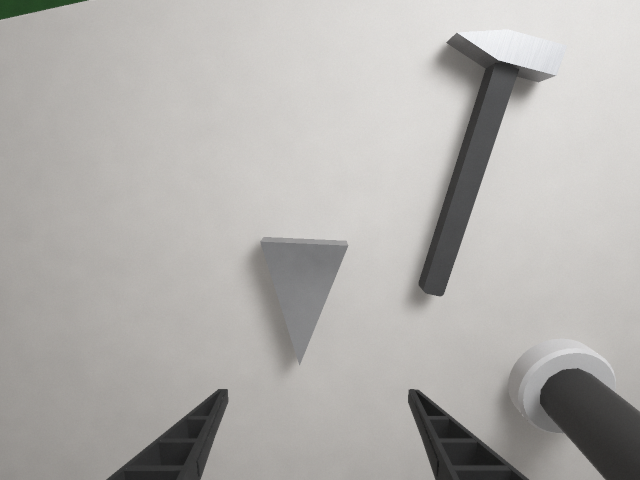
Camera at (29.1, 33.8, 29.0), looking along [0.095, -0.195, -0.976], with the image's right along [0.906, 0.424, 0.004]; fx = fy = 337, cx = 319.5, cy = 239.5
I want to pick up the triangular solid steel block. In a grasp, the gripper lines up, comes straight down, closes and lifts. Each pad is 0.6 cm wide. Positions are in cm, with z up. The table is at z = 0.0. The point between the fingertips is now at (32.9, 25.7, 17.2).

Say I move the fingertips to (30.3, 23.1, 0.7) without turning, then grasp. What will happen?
A finger hits the triangular solid steel block on the way in.

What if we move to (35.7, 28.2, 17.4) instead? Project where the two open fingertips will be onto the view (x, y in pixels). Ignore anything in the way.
(317, 374) and (503, 374)
